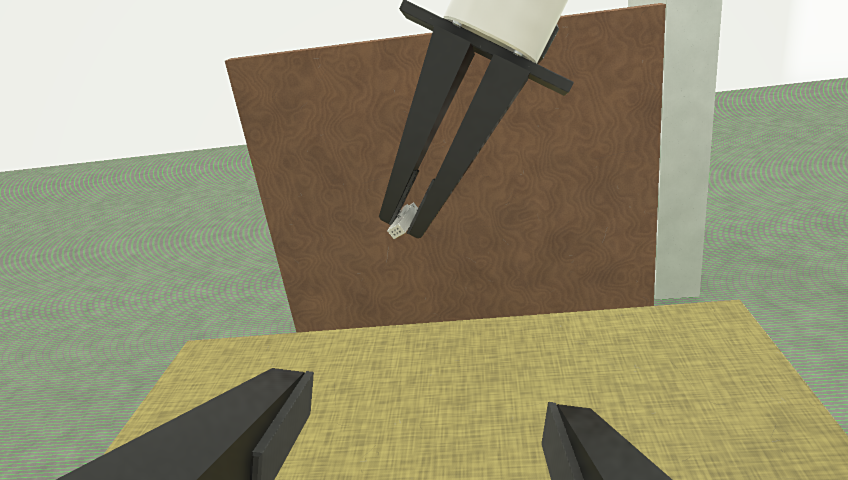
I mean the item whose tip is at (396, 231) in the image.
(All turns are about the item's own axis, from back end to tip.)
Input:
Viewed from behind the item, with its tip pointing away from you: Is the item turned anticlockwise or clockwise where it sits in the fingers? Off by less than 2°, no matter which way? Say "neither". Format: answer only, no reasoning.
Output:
Anticlockwise
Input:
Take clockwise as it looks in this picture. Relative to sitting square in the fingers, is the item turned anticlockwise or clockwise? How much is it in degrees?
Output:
Clockwise, 31°
